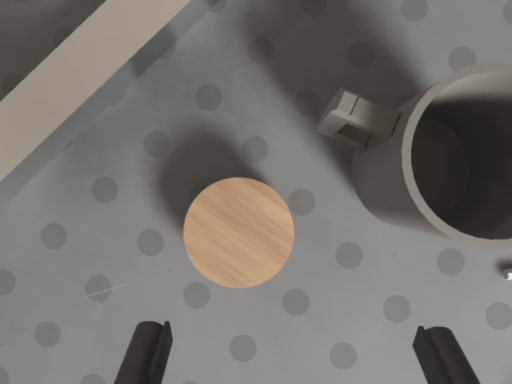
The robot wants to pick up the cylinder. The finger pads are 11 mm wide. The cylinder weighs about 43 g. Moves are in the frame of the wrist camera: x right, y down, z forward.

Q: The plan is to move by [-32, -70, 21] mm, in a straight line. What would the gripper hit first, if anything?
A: Nothing

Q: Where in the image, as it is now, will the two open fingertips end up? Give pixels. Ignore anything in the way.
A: [110, 147] and [316, 148]

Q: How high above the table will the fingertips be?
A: 64 mm

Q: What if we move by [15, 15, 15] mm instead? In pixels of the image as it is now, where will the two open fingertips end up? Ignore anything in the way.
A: [216, 353] and [434, 358]

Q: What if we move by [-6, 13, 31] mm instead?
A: [175, 331] and [370, 335]

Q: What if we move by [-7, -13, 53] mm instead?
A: [182, 263] and [353, 266]

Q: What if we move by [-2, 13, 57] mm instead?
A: [193, 312] and [360, 315]

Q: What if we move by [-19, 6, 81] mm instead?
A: [173, 287] and [320, 289]
